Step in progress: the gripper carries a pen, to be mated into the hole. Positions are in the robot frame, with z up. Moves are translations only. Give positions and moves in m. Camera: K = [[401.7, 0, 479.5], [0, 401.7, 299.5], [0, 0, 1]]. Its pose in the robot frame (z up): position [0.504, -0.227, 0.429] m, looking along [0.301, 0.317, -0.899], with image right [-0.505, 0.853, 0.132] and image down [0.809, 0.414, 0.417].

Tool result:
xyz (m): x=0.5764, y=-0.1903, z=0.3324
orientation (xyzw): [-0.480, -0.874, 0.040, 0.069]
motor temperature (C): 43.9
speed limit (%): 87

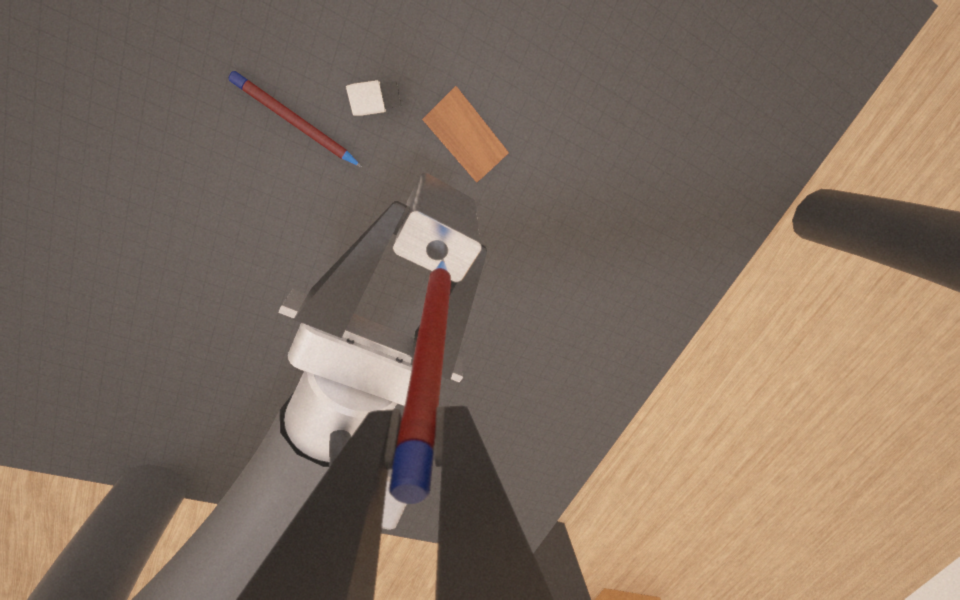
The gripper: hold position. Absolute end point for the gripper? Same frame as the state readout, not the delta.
x=0.5764, y=-0.1903, z=0.3324
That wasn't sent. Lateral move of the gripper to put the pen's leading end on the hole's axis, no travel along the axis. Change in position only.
x=0.0016, y=-0.0030, z=-0.0003
